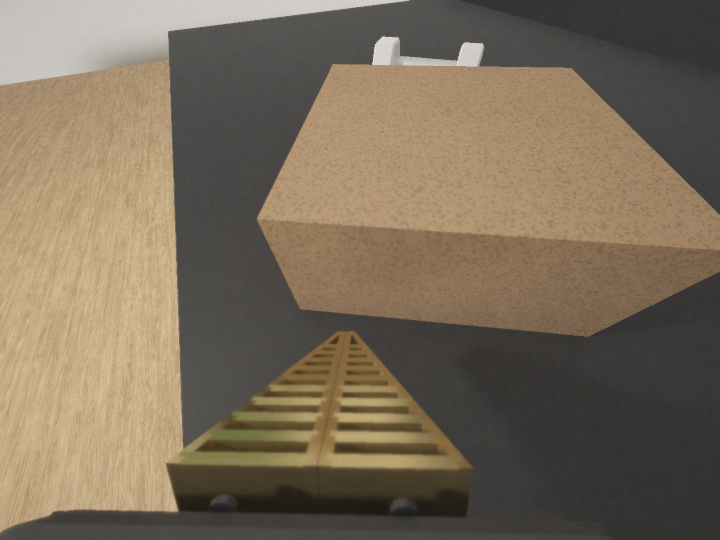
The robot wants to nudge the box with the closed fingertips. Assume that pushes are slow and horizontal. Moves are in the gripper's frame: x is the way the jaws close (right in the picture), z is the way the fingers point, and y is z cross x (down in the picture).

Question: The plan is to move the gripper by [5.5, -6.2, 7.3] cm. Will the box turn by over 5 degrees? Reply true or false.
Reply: false

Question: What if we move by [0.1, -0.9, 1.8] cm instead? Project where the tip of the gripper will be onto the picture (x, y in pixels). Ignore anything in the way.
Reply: [350, 312]

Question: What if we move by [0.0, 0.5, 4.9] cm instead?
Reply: [351, 313]
